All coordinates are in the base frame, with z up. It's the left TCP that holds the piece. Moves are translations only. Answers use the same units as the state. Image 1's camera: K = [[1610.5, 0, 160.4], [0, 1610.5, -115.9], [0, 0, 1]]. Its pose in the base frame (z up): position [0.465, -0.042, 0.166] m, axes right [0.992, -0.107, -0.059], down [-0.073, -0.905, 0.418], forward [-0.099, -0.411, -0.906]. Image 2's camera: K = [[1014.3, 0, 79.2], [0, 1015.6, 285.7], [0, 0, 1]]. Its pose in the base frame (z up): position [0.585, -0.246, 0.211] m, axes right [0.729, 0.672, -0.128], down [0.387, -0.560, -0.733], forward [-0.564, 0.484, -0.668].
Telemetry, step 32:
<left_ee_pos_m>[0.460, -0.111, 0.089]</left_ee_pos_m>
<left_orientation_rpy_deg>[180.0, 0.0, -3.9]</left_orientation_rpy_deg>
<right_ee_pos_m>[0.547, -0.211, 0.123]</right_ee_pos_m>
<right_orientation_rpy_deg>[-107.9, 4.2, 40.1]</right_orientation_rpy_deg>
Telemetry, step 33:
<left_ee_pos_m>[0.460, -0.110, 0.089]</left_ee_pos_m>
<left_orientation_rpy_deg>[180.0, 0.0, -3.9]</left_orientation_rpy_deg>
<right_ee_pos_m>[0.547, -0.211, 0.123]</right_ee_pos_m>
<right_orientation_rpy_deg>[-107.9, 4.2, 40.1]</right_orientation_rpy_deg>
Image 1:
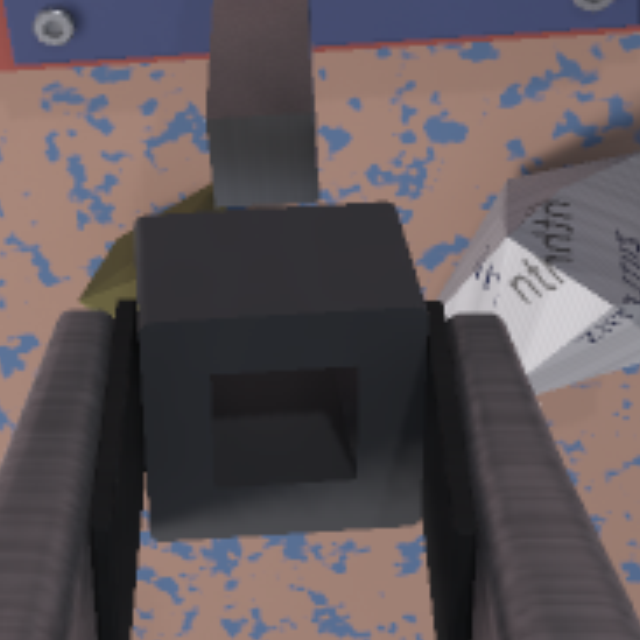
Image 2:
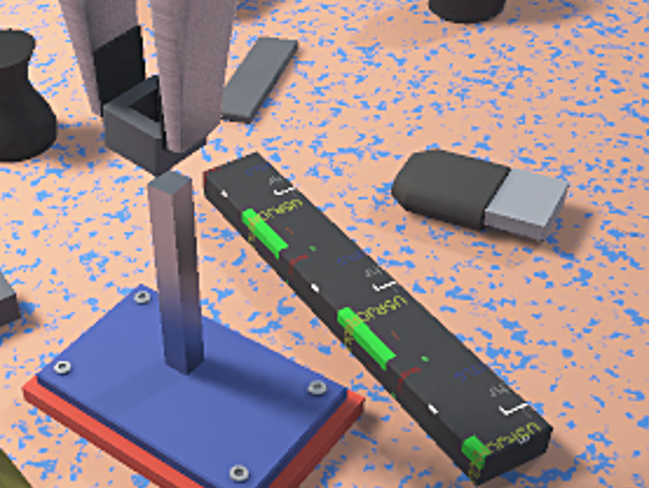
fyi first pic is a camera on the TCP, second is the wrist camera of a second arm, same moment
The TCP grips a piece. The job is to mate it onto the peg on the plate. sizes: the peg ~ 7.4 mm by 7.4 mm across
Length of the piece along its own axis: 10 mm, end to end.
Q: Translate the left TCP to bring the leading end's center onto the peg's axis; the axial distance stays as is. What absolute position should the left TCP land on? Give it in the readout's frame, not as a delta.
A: [0.460, -0.107, 0.089]
